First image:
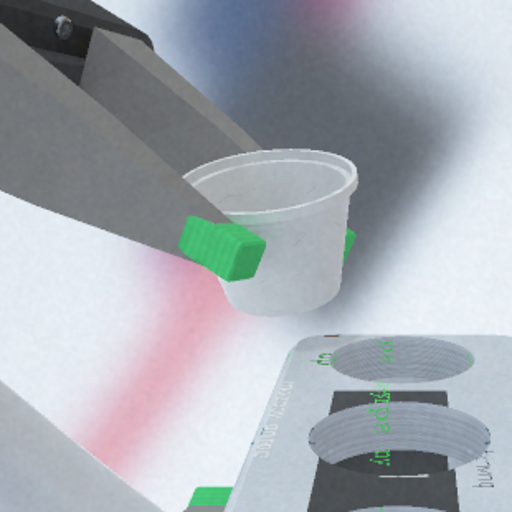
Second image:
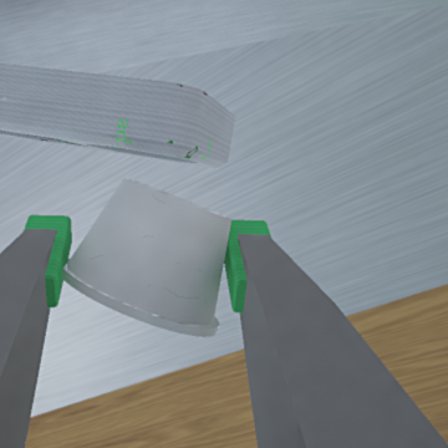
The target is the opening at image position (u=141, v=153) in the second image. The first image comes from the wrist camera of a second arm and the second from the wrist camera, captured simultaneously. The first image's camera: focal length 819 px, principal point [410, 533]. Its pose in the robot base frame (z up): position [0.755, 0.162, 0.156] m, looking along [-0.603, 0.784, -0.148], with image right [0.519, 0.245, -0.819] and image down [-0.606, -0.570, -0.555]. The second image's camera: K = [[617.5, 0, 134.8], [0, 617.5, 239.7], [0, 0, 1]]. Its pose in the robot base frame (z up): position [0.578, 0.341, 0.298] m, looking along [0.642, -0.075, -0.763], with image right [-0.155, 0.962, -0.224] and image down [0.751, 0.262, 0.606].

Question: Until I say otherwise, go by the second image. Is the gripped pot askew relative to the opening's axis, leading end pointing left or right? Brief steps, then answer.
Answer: Leading end at [177, 197]
20 mm back along its center line: [145, 278]
If it were straight, that would be at [163, 283]
The difference has a component of 18.0 px left
At about 4.34 px/mm, that's 18.0 / 4.34 = 4.1 mm
Its back end leans asin(4.1 / 20) = 12° that way, so its leading end points right
Answer: right

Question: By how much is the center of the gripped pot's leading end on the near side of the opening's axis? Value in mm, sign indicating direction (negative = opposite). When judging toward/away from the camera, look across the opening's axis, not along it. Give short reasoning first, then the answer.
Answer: The second image: leading end at [177, 197], opening at [141, 153]
The first image: leading end at [284, 290], opening at [401, 358]
Let g be the gap along the axis, d the offset away from the second image's camera, and s the offset to the right in the second image
s ≈ 10.6 mm
In the second image it looks 8.5 mm out along the axis: 1.0 g + 0.04 d = 8.5
In the first image it looks -27.3 mm across the axis (right is positive): 0.95 d + 0.32 s = -27.3
Solving: g = 9.8 mm, d = -32.3 mm
Answer: +32.3

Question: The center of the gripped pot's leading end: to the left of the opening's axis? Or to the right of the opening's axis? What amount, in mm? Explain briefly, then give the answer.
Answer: Leading end at [177, 197], opening at [141, 153]
Gap along the axis ≈ 9.6 mm
Pushed straight in, it lands at [184, 155]
Its miss has a component of 42.2 px right
Scale that way ≈ 3.97 px/mm
Offset = 42.2 / 3.97 = 10.6 mm
Answer: right, 10.6 mm
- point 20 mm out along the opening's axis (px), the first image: [401, 263]
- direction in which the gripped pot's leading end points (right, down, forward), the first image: [0.06, 0.74, 0.67]
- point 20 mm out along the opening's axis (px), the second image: [130, 224]
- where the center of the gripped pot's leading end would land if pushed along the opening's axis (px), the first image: [287, 330]
